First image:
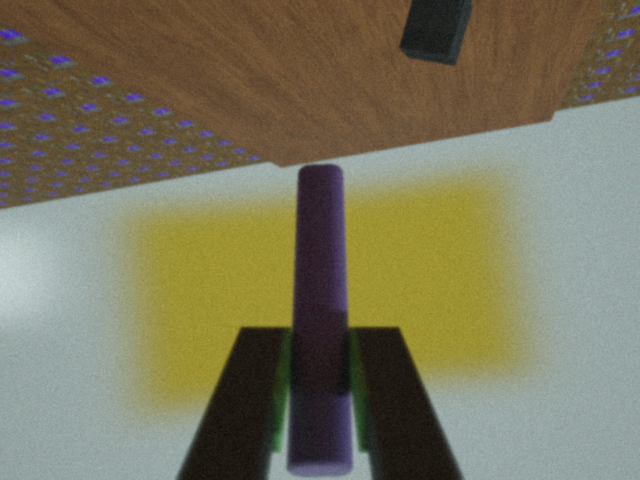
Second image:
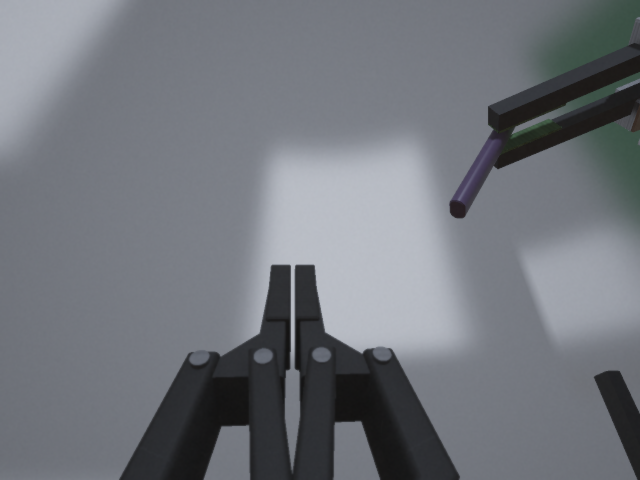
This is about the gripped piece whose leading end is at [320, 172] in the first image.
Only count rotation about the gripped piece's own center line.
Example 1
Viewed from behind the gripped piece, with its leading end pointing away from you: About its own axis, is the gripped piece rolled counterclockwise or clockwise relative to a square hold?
Counterclockwise
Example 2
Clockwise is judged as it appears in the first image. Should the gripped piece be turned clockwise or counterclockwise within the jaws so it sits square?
Clockwise
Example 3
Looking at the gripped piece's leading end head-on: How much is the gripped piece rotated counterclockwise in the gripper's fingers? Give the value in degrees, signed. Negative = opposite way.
-3.1
